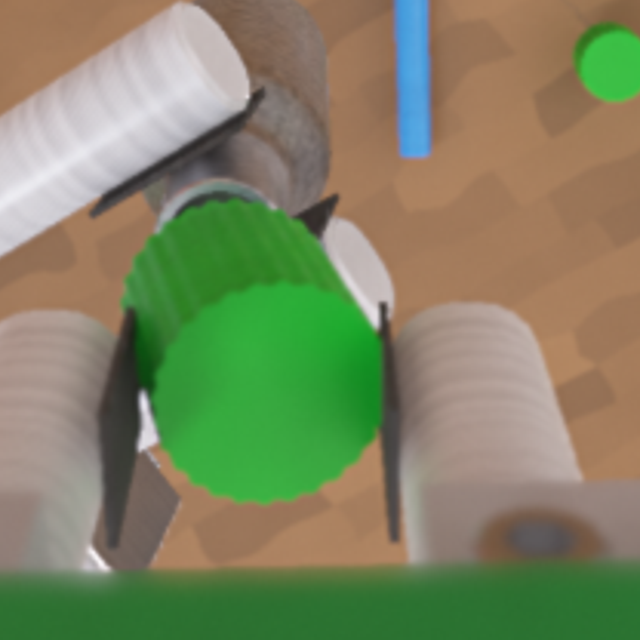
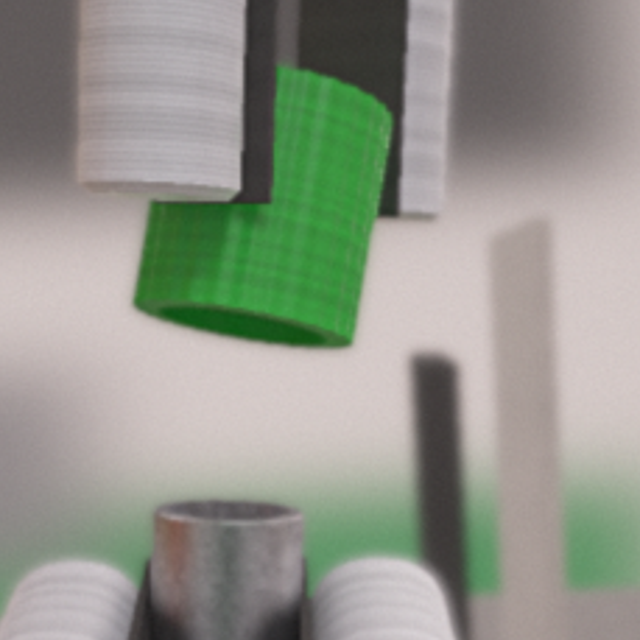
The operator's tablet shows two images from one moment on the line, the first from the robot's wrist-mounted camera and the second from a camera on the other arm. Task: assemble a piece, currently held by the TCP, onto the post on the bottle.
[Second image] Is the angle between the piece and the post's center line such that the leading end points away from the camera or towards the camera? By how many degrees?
towards, 10 degrees
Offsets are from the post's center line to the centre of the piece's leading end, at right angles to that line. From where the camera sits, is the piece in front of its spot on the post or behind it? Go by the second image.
behind
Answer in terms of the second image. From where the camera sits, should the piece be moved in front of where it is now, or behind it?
in front
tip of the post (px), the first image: x=220, y=242
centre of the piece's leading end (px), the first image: x=228, y=301
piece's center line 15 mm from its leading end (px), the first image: x=270, y=390
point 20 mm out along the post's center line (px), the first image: x=205, y=344
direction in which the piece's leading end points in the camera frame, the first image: [-0.24, -0.36, 0.90]
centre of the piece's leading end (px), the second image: x=242, y=326
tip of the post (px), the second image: x=228, y=509
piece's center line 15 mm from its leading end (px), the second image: x=278, y=115
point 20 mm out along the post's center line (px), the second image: x=237, y=218
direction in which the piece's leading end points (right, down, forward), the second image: [-0.17, 0.98, -0.04]
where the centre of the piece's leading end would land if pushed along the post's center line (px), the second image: x=237, y=507
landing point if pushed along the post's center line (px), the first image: x=235, y=240
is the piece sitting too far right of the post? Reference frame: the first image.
yes
